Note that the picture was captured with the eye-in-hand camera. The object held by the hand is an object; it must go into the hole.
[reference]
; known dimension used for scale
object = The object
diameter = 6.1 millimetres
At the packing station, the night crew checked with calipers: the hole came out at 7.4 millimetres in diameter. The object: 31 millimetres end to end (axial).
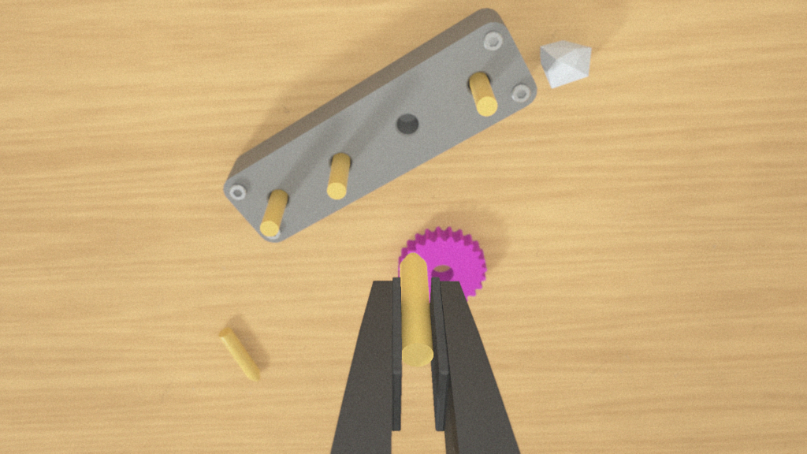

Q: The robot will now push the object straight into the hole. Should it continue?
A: Yes. It's lined up and straight, so slide it straight in.
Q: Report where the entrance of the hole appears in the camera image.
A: (407, 125)
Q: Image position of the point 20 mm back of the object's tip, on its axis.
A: (415, 315)
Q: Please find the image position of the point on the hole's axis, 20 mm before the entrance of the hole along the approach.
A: (409, 150)
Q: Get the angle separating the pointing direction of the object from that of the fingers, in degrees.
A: 1°
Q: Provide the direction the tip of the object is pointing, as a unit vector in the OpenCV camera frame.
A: [-0.01, -0.54, 0.84]
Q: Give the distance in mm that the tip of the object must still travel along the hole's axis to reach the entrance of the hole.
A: 77.1 mm
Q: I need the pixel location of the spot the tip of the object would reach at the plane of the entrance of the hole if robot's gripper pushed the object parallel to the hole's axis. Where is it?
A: (407, 124)
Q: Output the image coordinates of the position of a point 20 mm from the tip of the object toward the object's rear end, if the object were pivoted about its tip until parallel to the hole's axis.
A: (415, 314)
